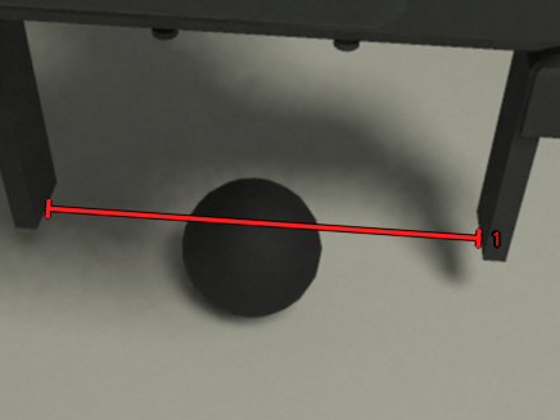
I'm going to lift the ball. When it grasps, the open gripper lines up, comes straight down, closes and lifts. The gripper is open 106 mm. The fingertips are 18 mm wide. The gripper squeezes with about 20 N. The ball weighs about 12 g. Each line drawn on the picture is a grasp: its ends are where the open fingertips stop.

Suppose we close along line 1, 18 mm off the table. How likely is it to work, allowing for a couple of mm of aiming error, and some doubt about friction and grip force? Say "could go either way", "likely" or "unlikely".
likely
